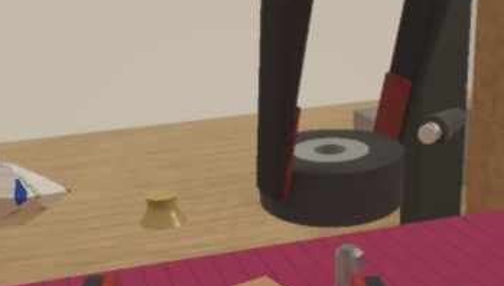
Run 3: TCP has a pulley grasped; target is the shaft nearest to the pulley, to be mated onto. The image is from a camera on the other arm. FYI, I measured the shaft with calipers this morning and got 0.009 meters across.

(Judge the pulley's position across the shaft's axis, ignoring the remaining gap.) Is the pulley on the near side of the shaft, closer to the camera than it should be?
No

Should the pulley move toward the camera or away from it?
toward

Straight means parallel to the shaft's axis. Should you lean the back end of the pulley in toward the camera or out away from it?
away

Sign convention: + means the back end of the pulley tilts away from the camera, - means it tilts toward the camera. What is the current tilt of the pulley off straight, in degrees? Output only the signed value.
-2

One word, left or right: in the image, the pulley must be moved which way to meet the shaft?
right
